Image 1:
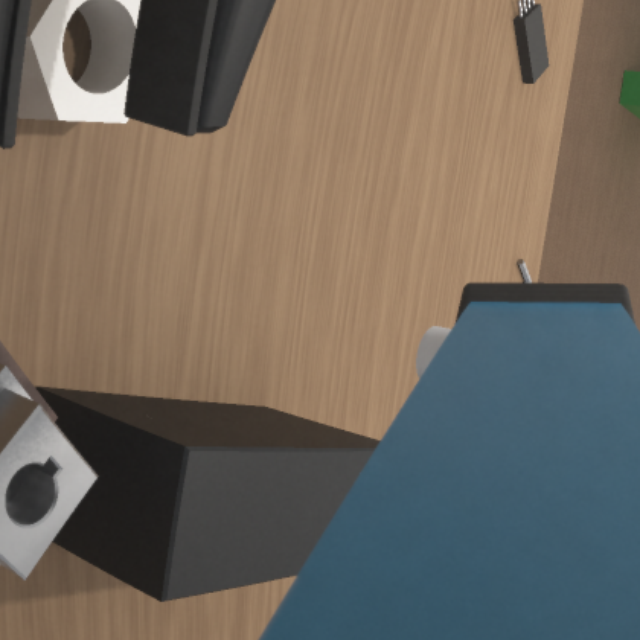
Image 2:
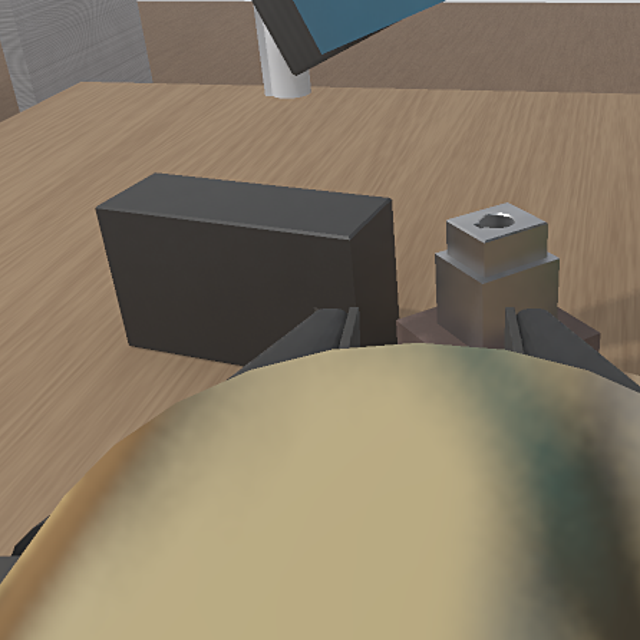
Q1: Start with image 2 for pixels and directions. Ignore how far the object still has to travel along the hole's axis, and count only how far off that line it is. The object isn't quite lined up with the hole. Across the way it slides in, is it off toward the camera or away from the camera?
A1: toward

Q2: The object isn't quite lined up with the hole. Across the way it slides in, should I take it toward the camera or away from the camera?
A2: away

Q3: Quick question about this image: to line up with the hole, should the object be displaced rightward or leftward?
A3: It should be displaced rightward.

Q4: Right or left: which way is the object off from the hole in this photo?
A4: It's off to the left.
